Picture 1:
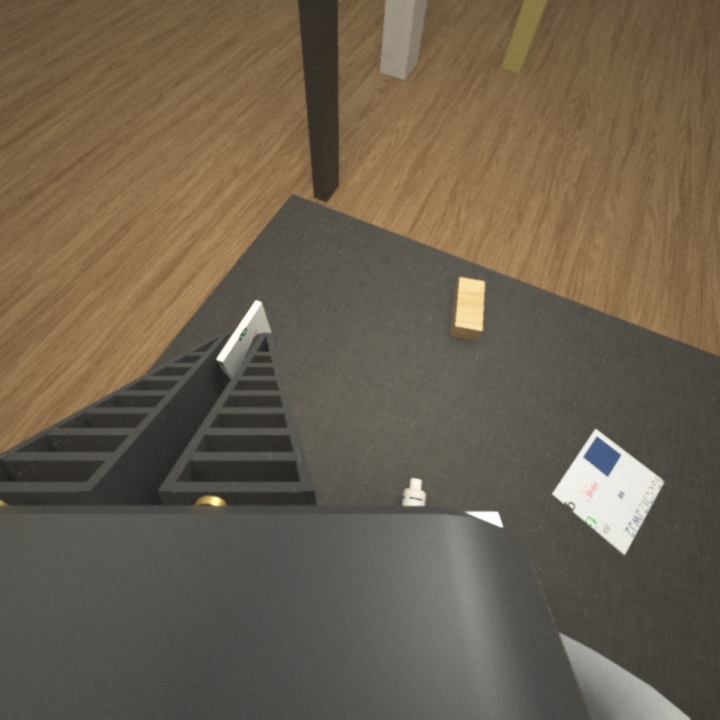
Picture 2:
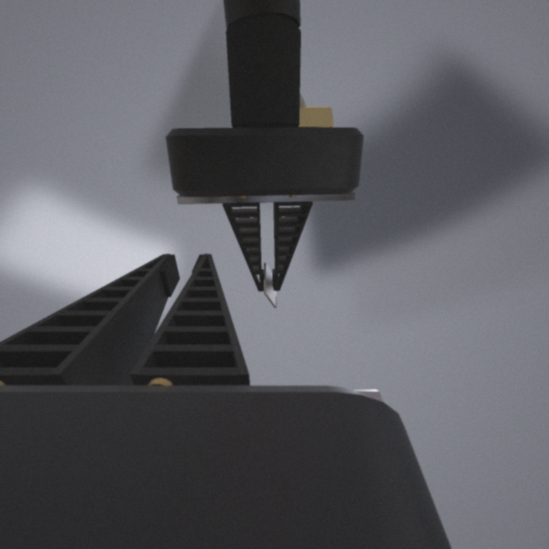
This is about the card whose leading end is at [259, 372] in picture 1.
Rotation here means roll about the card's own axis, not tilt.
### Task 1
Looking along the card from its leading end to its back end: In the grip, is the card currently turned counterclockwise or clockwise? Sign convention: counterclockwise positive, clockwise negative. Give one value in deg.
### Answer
22

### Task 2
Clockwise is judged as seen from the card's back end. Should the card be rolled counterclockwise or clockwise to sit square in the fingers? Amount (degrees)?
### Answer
22 deg counterclockwise

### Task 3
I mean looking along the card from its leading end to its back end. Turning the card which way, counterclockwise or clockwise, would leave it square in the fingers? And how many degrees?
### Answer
22 deg clockwise

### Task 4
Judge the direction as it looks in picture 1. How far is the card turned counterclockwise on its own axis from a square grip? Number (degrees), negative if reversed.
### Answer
-22
